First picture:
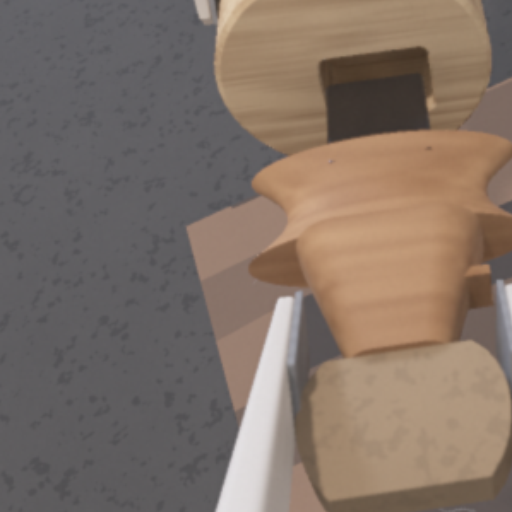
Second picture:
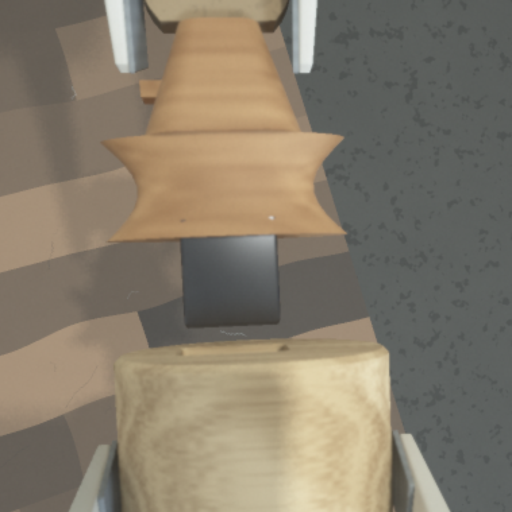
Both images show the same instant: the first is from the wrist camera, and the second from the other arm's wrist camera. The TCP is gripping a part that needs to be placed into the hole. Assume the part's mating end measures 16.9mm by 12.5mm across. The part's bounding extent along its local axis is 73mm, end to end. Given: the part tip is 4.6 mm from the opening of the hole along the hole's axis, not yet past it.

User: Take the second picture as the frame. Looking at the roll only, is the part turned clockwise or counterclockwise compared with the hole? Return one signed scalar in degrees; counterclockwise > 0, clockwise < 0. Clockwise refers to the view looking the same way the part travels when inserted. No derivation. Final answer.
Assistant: 0
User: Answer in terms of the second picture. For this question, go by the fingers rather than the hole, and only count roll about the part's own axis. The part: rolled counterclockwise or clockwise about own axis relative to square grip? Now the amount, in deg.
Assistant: 6° counterclockwise
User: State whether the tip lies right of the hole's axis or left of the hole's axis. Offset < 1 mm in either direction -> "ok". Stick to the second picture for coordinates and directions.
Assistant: ok
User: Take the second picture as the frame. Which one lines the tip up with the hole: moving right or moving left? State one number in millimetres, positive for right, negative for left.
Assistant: -0.2
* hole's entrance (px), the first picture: [378, 85]
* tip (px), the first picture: [378, 103]
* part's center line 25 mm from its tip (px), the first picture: [388, 210]
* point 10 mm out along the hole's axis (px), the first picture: [381, 124]
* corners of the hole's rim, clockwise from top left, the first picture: [317, 61], [427, 47], [435, 108], [332, 122]
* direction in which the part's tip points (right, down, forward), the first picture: [-0.12, -0.71, 0.70]
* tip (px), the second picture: [232, 324]
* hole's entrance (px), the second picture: [233, 349]
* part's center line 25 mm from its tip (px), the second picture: [226, 187]
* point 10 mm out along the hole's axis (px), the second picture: [230, 295]
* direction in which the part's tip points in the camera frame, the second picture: [0.04, 1.00, 0.08]
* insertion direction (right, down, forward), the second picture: [0.04, 1.00, 0.08]
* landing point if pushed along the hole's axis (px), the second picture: [233, 349]
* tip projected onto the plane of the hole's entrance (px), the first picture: [377, 86]
